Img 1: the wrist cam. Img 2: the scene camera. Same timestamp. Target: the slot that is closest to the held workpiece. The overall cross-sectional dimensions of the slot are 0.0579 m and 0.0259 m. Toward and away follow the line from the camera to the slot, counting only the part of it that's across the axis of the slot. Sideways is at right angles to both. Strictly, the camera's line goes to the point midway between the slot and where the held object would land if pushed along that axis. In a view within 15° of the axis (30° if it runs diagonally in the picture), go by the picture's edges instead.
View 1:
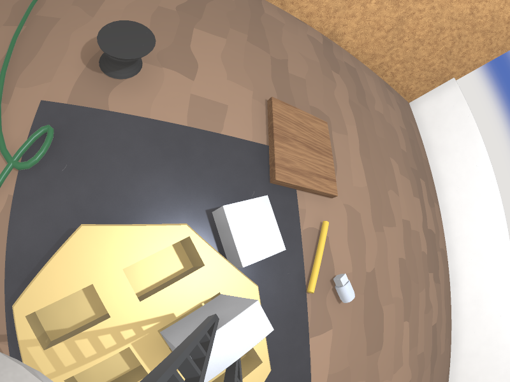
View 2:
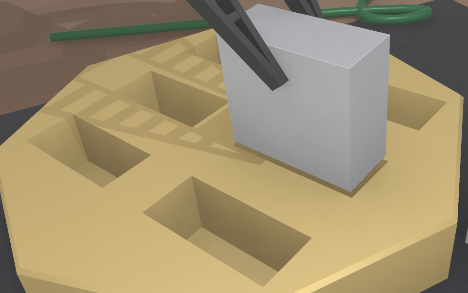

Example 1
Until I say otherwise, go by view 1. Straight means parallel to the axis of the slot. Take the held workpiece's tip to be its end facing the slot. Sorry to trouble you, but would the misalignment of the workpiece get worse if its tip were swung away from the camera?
No
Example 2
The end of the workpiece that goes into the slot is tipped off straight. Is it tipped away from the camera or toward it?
toward
